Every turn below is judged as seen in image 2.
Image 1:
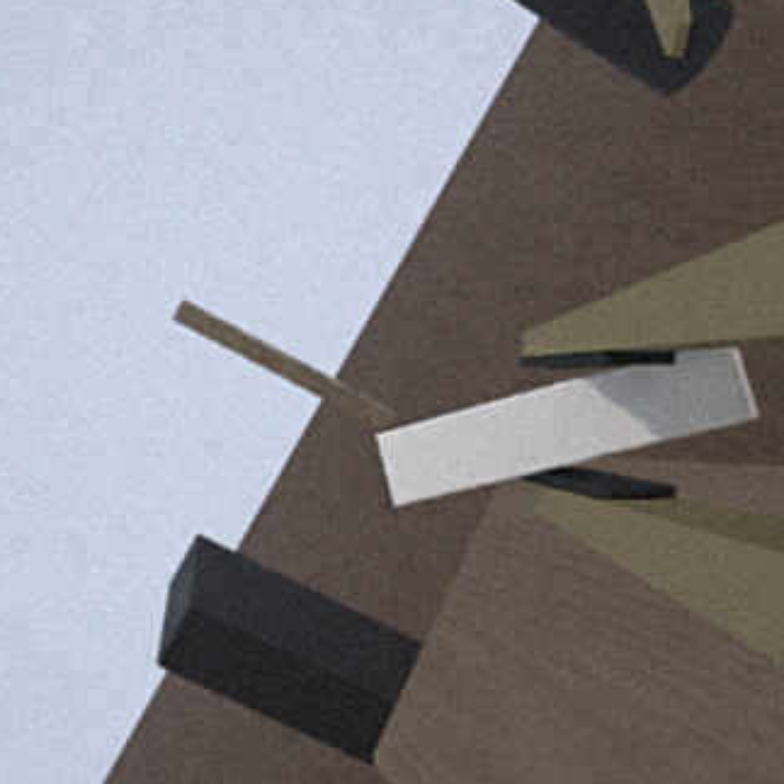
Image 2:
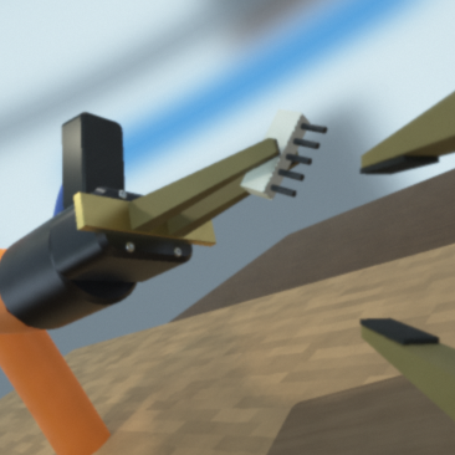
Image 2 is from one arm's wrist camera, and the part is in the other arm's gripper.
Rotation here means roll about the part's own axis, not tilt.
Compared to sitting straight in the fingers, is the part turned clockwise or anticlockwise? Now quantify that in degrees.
15.8° clockwise
